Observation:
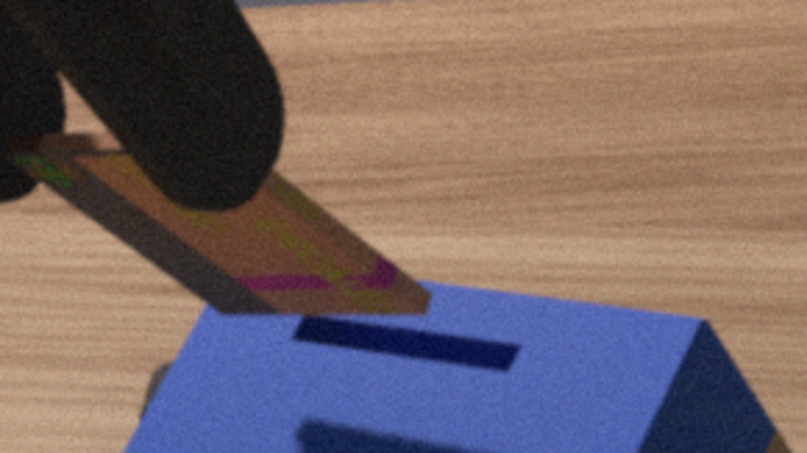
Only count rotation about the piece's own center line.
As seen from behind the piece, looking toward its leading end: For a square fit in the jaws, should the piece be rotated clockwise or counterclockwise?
Clockwise
